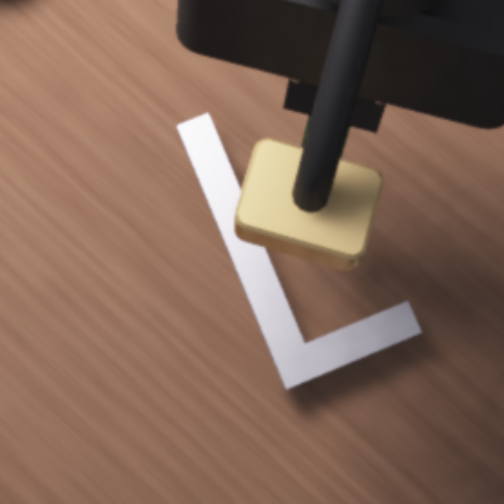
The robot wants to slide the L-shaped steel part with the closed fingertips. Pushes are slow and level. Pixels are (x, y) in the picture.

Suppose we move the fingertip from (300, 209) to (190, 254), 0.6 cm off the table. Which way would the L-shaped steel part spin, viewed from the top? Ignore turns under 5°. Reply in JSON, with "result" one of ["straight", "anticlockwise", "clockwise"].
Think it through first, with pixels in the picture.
In the picture, it goes mostly left.
The center of mass is at (278, 275).
The push's line passes above the center of mass.
Pushing left, above the center of mass, turns it counterclockwise.
Answer: {"result": "anticlockwise"}
